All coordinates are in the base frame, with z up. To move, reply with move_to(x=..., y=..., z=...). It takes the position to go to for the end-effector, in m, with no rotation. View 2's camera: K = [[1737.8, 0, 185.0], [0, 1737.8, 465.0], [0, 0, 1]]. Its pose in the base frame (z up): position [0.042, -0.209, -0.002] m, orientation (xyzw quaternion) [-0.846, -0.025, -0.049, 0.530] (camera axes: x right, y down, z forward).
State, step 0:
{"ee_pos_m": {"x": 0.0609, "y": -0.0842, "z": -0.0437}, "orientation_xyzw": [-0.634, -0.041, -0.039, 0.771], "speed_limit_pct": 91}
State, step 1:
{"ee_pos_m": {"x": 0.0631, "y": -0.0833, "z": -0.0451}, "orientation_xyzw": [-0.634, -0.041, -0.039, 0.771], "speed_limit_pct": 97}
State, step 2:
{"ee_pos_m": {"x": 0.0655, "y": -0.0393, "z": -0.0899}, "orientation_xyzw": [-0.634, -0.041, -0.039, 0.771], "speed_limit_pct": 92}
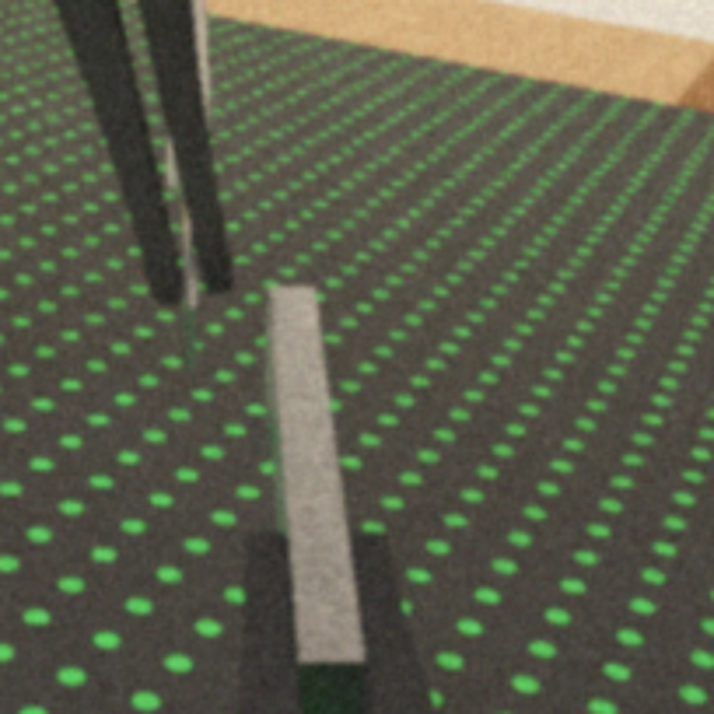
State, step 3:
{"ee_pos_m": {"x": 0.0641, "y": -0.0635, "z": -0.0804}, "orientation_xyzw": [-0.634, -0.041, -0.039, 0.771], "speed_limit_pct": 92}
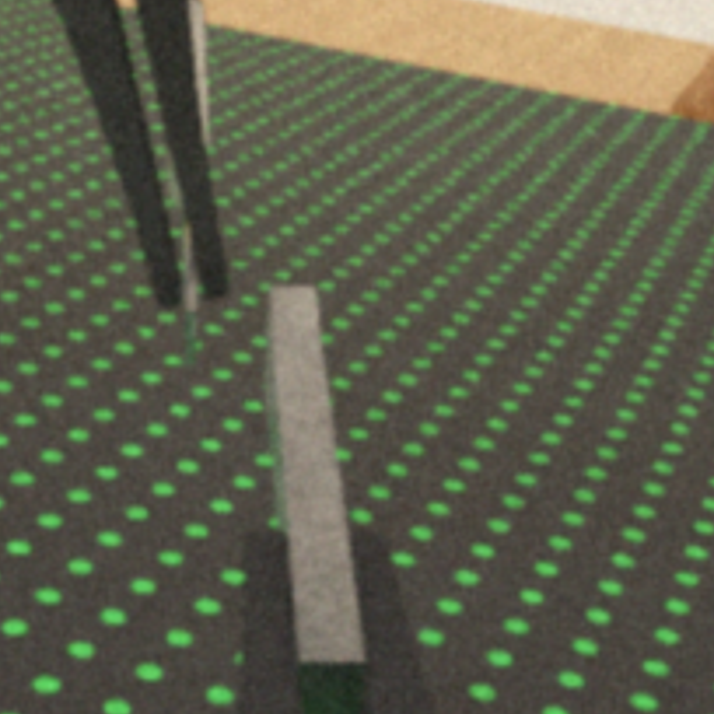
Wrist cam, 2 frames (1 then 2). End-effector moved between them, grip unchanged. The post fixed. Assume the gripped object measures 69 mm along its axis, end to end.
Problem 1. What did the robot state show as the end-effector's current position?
{"x": 0.0641, "y": -0.0635, "z": -0.0804}
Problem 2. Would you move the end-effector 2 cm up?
move_to(x=0.0641, y=-0.0635, z=-0.0604)
